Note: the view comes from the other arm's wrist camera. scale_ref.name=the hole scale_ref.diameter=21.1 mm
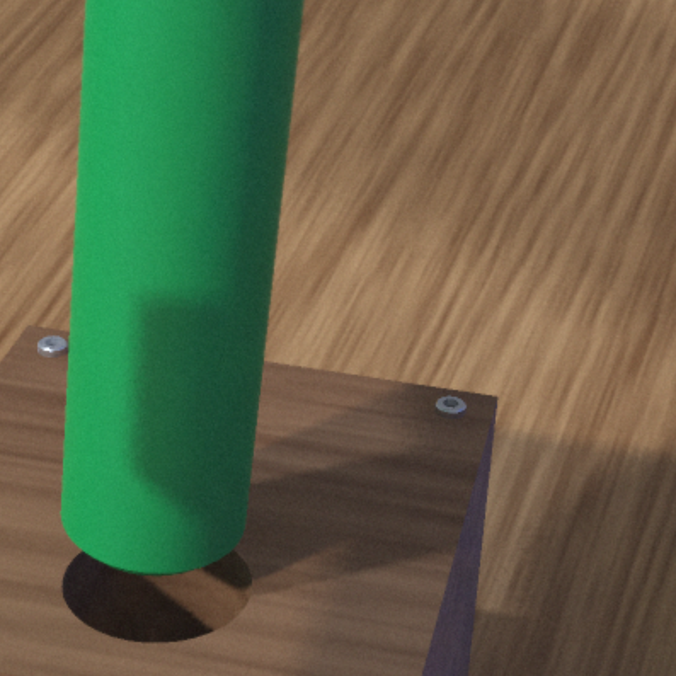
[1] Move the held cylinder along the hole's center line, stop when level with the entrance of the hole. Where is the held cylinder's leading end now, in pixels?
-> (152, 561)

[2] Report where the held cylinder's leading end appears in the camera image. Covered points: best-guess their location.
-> (152, 529)

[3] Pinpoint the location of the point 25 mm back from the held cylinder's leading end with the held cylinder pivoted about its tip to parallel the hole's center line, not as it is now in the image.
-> (152, 334)

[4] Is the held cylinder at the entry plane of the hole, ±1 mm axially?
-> No

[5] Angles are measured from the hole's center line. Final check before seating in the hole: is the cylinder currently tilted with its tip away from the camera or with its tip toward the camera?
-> It is tilted with its tip 2° away from the camera.

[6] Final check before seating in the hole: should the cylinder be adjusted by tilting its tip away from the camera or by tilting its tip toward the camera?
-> It should be adjusted by tilting its tip 2° toward the camera.

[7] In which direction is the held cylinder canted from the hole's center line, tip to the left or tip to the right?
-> Left

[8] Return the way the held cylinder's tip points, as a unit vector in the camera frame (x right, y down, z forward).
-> [-0.11, 0.85, 0.52]

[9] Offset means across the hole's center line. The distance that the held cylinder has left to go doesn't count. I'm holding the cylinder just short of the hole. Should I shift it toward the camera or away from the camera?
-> I should shift it toward the camera.

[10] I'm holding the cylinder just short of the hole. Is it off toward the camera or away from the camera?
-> It's off away from the camera.

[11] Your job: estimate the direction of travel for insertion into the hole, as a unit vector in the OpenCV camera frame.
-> [-0.05, 0.87, 0.49]

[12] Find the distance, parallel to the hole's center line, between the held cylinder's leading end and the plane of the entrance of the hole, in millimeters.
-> 4 mm

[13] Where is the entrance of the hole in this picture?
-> (157, 582)
